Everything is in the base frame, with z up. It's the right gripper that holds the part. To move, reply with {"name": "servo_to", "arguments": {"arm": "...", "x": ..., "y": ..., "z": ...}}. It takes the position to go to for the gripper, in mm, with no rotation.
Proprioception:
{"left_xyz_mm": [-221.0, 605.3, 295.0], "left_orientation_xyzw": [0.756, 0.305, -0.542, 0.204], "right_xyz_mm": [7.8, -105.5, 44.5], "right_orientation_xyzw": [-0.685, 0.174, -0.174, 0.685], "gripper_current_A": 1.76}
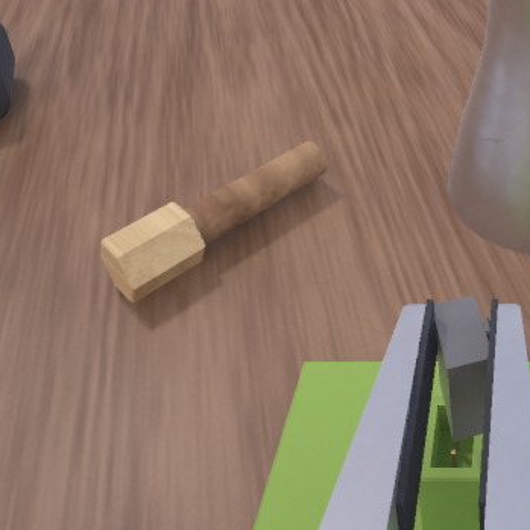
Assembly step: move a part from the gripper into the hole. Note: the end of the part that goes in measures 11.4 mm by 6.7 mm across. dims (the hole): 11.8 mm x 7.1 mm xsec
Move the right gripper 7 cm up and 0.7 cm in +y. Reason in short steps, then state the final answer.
Now at [7.8, -105.5, 44.5]
Move by [0.0, 7.0, 70.0]
x: 7.8 + 0.0 = 7.8
y: -105.5 + 7.0 = -98.5
z: 44.5 + 70.0 = 114.5
Final answer: {"name": "servo_to", "arguments": {"arm": "right", "x": 7.8, "y": -98.5, "z": 114.5}}
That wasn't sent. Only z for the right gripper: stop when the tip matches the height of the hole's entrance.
{"name": "servo_to", "arguments": {"arm": "right", "x": 7.8, "y": -105.5, "z": 34.7}}
